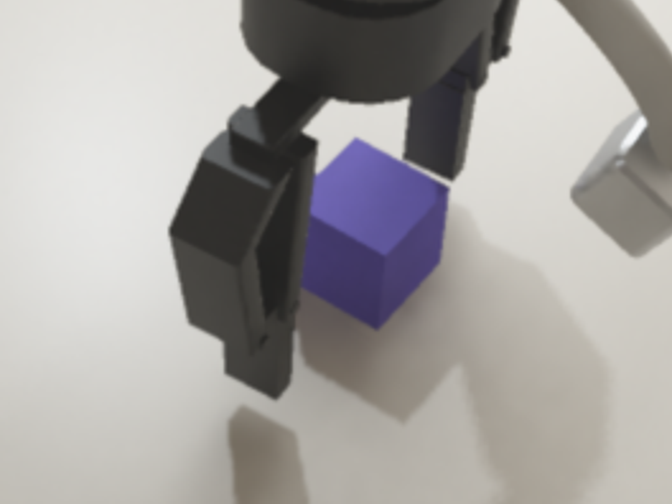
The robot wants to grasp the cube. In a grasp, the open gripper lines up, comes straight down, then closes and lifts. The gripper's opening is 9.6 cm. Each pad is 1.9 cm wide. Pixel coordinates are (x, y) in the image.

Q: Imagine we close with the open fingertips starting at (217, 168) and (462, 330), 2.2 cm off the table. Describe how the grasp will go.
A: It's held firmly, and lifts cleanly.
